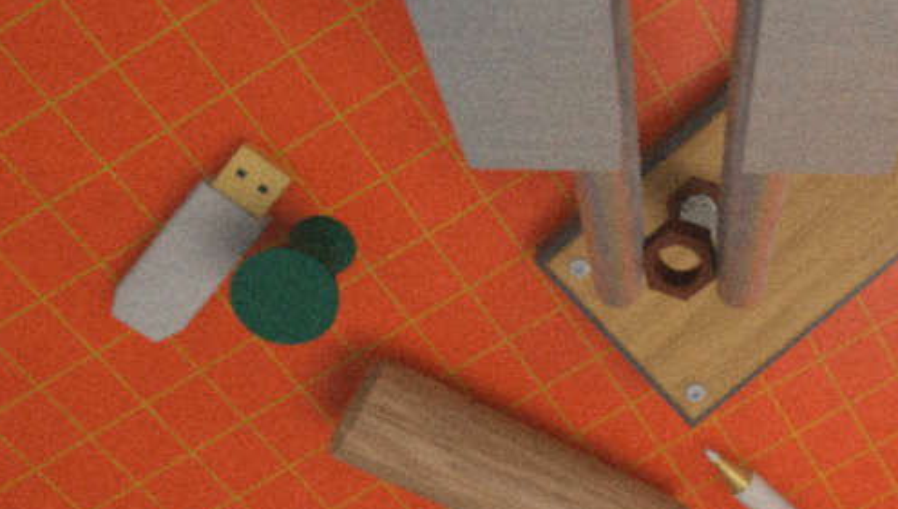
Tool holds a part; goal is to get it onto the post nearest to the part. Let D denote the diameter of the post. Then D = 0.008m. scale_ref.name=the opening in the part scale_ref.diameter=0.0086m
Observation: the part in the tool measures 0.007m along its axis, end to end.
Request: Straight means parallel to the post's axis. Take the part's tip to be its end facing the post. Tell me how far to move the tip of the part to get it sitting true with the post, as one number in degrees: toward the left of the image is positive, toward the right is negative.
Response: 6°

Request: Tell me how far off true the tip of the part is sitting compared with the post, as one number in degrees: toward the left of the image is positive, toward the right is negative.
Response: -6°

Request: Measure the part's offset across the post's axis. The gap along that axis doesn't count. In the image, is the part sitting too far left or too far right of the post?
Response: Left

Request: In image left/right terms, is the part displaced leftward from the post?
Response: Yes

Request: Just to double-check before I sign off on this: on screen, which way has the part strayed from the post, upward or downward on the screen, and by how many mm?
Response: Downward, 2.4 mm

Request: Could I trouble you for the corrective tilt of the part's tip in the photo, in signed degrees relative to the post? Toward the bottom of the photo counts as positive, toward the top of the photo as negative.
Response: +14°

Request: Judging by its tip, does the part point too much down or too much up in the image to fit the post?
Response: up

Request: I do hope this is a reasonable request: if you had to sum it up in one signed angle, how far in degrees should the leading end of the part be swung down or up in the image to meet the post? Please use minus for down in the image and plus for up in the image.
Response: -14°
